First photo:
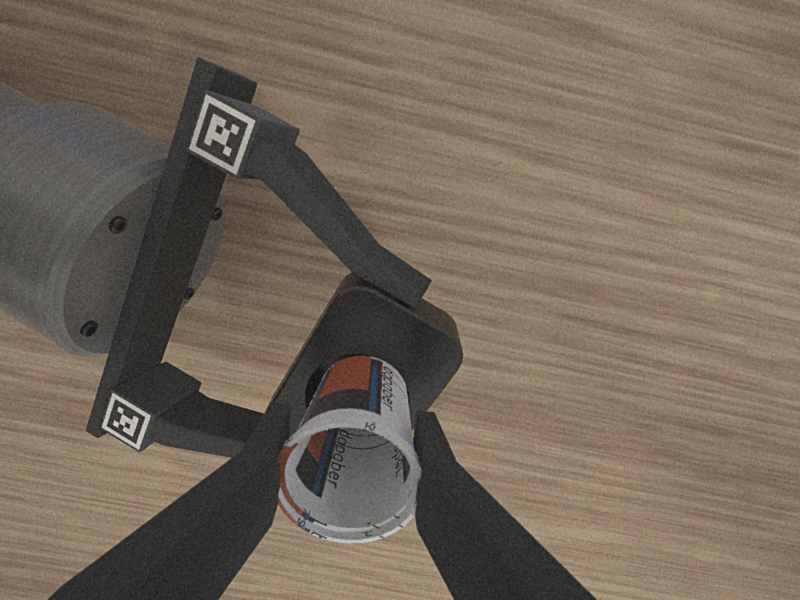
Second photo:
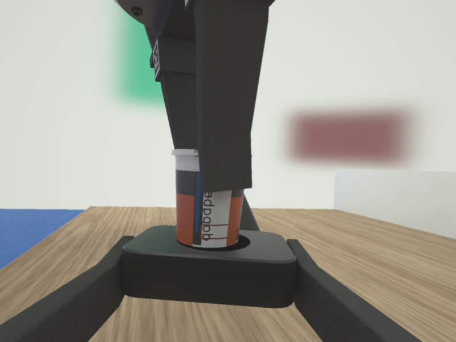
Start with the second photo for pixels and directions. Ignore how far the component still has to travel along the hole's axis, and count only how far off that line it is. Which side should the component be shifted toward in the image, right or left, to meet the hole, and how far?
Right, 3 mm
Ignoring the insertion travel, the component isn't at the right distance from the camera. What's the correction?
Bring it closer to the camera.
